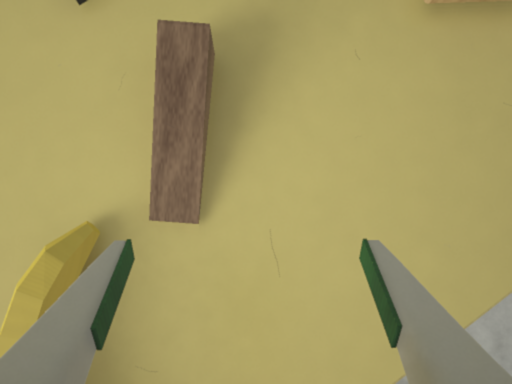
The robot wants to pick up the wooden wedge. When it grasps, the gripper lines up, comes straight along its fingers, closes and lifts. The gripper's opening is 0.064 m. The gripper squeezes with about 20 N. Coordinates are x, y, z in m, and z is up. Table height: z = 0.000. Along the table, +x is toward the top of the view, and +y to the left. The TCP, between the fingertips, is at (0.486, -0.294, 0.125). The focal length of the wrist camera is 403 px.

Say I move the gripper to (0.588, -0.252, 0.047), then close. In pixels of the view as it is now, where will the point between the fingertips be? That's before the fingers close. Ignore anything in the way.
(165, 49)

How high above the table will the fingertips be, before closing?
0.047 m

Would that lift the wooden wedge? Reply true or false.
false

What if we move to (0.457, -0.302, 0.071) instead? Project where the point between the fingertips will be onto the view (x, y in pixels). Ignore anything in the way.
(266, 321)

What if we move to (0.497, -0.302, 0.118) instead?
(273, 213)

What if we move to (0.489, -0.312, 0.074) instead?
(291, 242)

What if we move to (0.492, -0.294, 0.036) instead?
(247, 237)
